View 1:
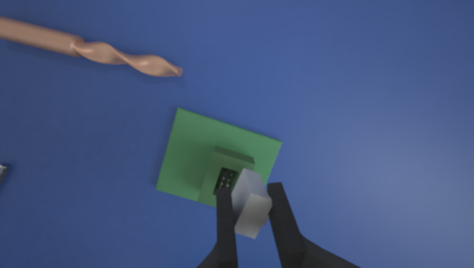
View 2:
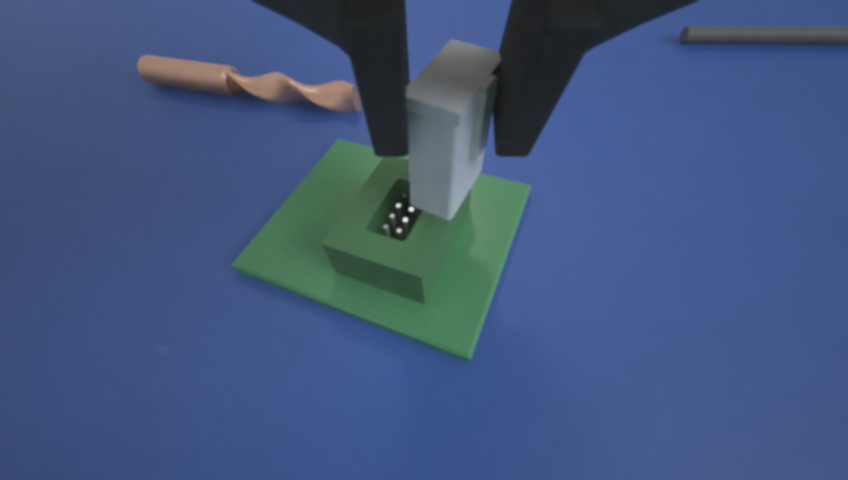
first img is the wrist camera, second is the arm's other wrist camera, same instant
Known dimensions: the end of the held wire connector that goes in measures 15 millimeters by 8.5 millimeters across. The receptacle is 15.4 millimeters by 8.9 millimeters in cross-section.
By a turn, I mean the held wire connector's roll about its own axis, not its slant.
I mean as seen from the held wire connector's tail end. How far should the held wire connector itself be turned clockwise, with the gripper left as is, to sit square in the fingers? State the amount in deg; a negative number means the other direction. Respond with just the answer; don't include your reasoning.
-28

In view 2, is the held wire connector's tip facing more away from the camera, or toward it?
away

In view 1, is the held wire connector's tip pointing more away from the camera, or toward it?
away
